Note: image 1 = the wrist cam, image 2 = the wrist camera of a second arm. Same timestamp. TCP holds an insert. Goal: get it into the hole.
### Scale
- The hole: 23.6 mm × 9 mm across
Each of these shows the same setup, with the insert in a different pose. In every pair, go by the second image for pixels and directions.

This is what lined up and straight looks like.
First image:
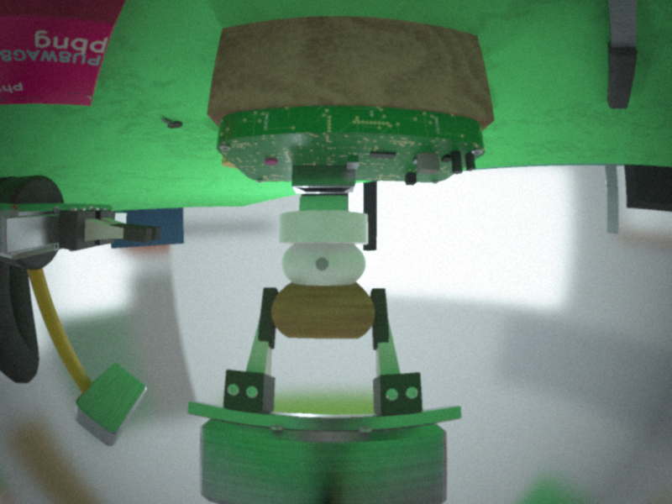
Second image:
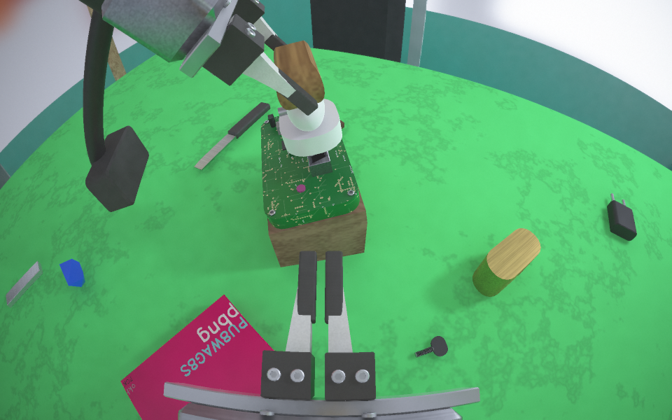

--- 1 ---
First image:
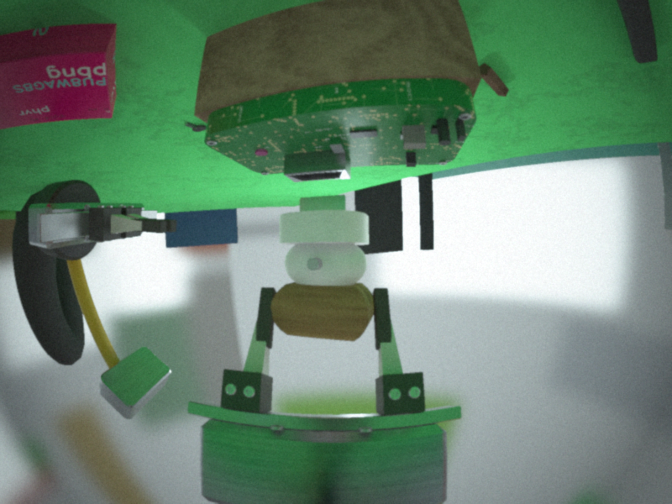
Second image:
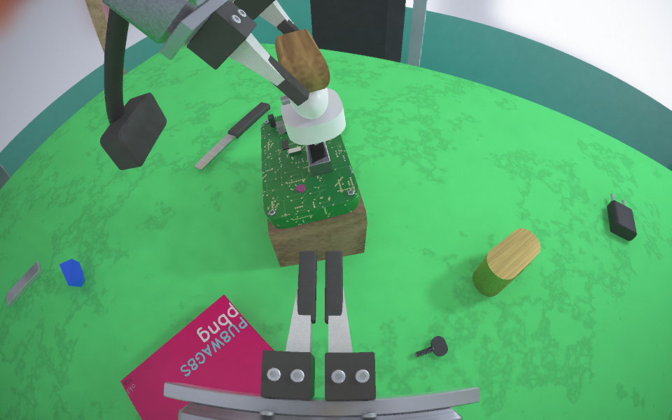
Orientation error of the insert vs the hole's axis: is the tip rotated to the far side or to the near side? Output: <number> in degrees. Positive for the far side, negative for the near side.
0

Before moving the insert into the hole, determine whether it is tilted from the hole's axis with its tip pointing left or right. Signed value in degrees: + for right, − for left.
0

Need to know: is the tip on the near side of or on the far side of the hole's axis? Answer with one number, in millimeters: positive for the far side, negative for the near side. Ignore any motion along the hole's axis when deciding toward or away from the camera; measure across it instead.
2.5

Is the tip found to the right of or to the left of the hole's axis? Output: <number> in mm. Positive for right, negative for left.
3.3

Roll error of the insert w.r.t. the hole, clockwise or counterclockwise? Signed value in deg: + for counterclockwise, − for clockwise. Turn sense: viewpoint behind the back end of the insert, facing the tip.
2

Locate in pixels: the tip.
(317, 134)

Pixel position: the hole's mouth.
(316, 148)

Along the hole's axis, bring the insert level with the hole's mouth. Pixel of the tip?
(320, 145)

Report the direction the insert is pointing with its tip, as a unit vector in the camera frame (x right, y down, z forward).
[0.15, 0.59, 0.79]

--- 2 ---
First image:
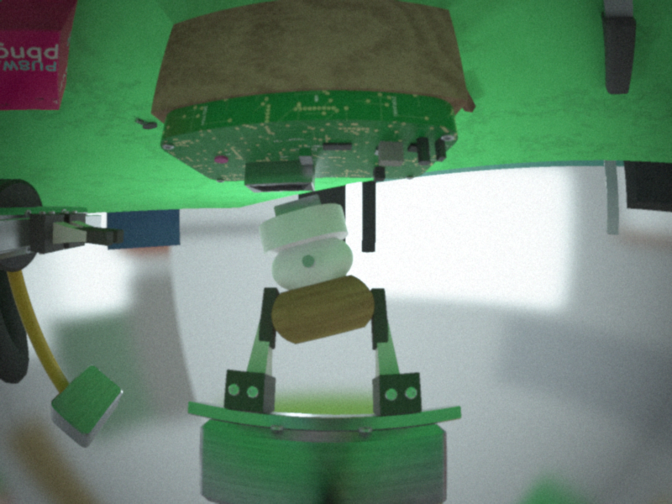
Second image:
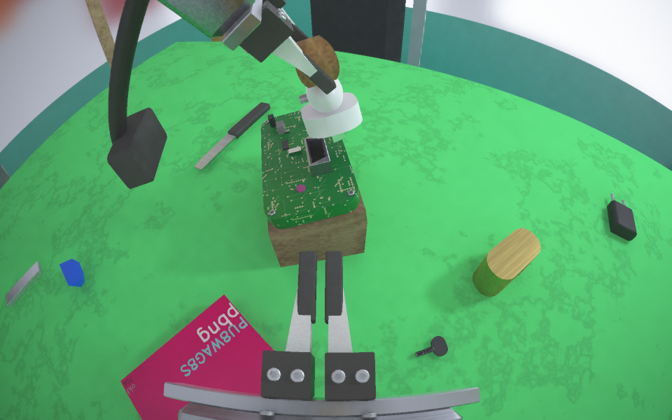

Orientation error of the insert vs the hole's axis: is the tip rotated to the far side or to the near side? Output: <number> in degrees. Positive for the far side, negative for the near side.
-15

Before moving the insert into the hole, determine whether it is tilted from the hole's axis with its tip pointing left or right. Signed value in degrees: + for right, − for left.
5

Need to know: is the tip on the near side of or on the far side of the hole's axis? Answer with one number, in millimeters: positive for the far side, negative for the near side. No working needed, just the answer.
5.6

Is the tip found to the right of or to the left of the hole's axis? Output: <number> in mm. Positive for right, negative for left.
15.7

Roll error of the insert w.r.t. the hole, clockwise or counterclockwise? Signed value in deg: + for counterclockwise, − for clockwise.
0

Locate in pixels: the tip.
(337, 134)

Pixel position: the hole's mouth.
(316, 148)

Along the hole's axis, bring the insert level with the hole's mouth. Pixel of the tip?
(338, 138)

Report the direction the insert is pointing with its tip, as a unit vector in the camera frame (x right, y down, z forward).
[0.27, 0.75, 0.60]

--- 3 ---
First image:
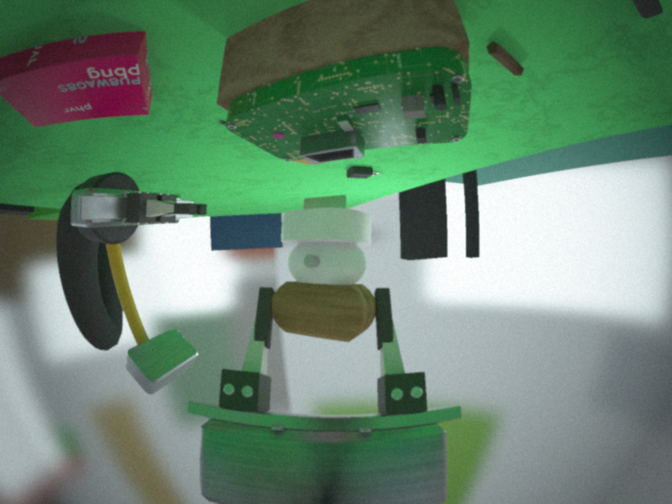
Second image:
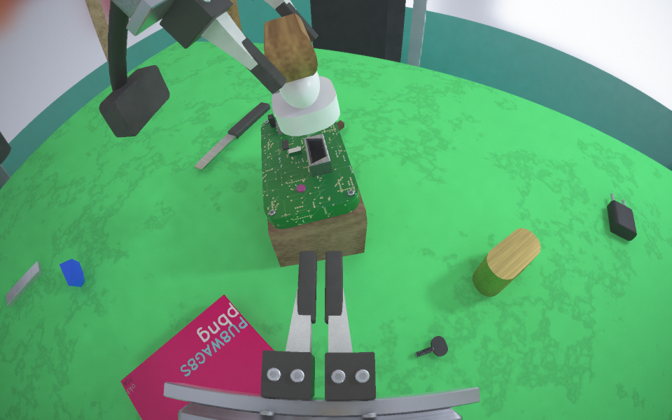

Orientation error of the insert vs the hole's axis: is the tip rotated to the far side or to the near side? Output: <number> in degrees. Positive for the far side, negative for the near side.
0

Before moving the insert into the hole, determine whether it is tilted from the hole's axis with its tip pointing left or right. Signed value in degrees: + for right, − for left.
2

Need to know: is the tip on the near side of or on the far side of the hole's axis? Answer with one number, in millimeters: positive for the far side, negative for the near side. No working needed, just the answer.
-2.3

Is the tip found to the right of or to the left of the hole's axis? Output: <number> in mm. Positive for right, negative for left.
0.9

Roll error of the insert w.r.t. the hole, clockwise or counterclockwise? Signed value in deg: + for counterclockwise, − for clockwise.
0

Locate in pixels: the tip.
(311, 124)

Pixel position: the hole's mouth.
(316, 148)

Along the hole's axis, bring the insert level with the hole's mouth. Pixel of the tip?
(318, 150)

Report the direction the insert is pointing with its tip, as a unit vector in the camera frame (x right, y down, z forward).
[0.18, 0.58, 0.79]

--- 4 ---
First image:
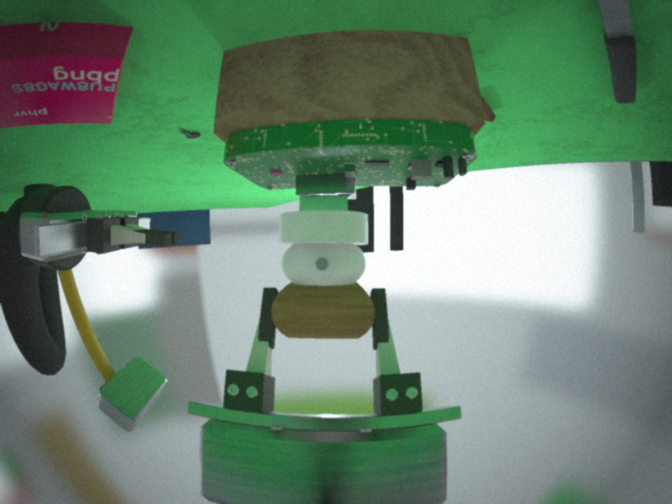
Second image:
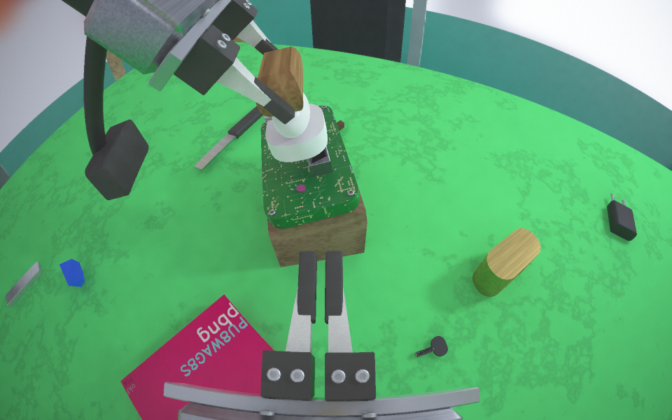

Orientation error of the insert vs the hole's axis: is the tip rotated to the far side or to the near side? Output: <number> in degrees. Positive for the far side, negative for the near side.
0

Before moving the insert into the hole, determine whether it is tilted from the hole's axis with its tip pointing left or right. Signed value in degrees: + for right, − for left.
0

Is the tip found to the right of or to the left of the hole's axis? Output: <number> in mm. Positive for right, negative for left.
-8.9

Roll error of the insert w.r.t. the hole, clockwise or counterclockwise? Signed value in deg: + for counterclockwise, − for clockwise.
-6

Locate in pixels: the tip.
(302, 149)

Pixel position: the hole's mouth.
(316, 148)

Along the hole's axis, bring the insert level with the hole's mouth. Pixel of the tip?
(303, 152)

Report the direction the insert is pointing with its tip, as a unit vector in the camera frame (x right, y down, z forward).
[0.15, 0.59, 0.79]

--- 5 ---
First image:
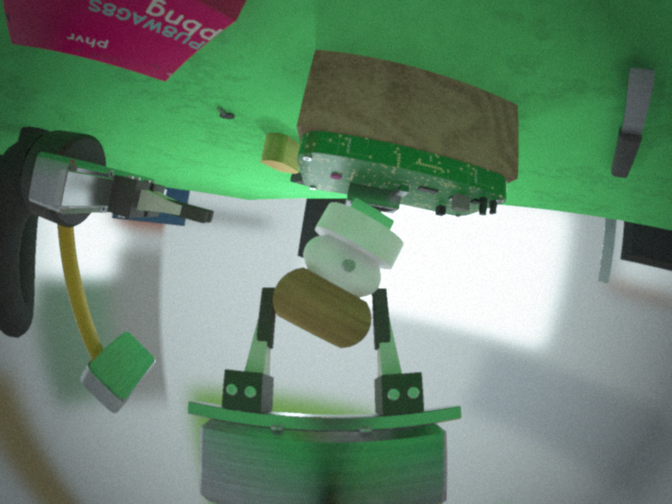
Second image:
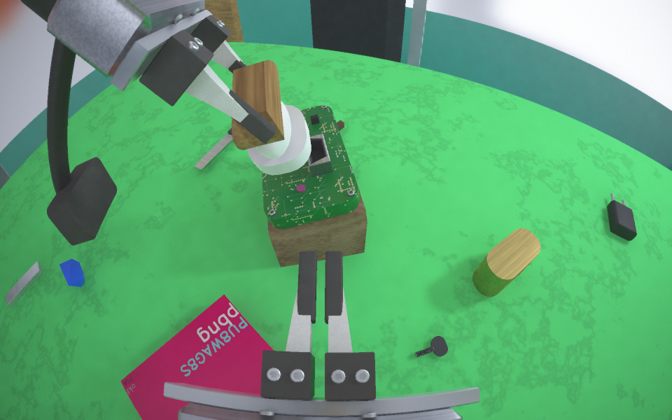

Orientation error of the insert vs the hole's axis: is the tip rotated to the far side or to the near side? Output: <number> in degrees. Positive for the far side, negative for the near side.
19

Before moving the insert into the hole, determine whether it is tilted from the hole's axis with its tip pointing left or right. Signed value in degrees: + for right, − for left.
5

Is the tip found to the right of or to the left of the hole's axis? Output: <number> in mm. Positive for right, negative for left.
-19.3

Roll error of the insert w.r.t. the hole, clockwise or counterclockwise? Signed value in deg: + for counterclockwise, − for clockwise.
-5

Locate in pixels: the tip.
(285, 151)

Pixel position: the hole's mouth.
(316, 148)

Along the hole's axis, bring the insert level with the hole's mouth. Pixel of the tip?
(288, 157)

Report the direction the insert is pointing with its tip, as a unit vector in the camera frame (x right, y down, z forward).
[0.13, 0.29, 0.95]
